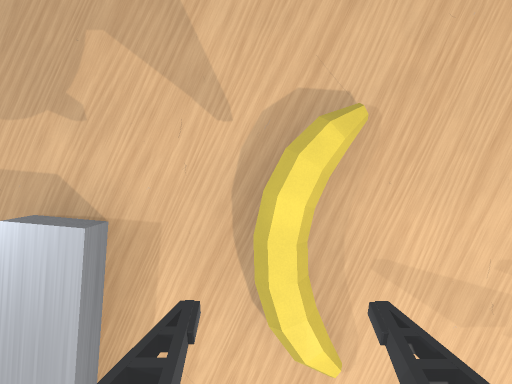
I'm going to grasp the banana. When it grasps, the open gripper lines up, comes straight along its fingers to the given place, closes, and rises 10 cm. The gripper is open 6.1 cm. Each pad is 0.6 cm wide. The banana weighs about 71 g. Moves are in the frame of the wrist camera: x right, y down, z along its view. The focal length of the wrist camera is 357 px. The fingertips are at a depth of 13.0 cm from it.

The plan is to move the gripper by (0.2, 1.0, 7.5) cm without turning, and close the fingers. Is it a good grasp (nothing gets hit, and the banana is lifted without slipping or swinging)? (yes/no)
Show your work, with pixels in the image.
Open fingertips: (224, 281) and (330, 282)
Their height above the table: 0.5 cm
Way in: clear.
The fingers overlap it by 2.2 cm from their tips.
Width at the pads: 3.0 cm
Once gripped, the pads press on it about 15° from head-on.
Weight: about 71 g
Center of mass: (297, 240)
The pads can hold that.
Answer: yes
